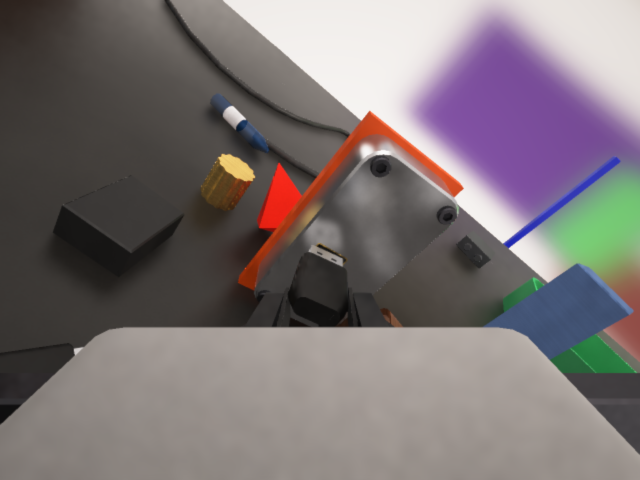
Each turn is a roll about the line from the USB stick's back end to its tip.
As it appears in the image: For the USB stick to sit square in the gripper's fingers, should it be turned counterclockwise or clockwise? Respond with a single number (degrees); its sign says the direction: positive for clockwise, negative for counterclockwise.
-25.2

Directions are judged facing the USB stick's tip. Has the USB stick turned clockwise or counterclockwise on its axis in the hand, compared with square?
Counterclockwise

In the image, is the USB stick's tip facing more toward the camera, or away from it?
Away
